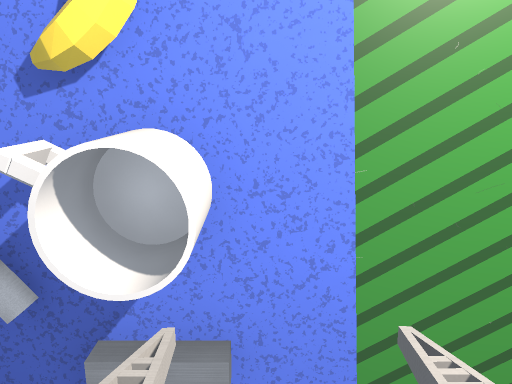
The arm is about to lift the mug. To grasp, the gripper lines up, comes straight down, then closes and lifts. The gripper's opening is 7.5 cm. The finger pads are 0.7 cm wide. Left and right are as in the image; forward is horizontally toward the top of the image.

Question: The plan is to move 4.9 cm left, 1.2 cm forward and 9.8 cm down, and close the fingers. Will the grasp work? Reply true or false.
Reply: true

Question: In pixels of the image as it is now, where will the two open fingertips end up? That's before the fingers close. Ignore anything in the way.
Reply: (121, 218) and (253, 217)

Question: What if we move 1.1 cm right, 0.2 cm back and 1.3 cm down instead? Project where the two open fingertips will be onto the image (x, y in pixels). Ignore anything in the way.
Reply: (213, 320) and (416, 319)

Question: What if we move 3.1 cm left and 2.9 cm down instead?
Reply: (113, 295) and (297, 294)

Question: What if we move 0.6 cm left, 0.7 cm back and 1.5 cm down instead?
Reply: (167, 329) and (365, 328)
